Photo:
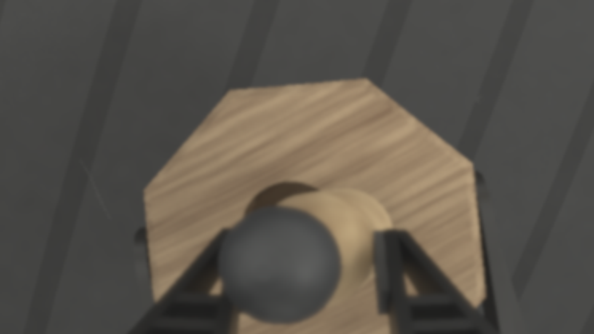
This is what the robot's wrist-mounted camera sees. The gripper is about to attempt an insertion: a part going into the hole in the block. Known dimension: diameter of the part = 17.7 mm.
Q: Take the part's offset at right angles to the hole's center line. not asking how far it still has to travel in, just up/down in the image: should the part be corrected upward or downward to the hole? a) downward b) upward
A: b
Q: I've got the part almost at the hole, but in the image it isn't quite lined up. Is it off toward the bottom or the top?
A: bottom
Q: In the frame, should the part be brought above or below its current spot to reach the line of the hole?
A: Above
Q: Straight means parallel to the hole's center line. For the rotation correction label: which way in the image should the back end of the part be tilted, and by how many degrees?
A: Right, 9°
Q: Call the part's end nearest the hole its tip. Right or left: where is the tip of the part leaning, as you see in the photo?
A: right
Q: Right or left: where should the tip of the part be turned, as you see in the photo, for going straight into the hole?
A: left
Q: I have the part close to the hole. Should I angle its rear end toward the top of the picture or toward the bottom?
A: Bottom
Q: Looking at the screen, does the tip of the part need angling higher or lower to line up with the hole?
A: Higher
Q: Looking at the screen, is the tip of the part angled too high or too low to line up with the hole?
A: Too low
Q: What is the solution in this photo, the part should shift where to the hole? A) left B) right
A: A
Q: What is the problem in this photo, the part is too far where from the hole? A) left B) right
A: B
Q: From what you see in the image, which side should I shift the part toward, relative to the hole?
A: The left
